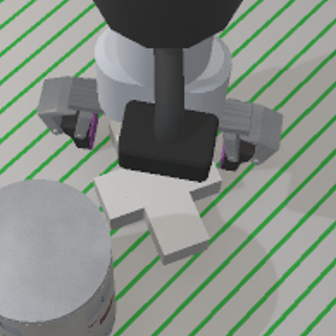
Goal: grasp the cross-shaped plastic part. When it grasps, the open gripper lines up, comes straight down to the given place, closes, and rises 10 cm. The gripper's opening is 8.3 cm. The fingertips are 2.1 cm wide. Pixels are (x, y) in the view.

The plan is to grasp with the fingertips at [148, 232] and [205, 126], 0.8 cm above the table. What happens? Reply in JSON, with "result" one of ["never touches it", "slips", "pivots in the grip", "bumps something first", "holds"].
{"result": "bumps something first"}
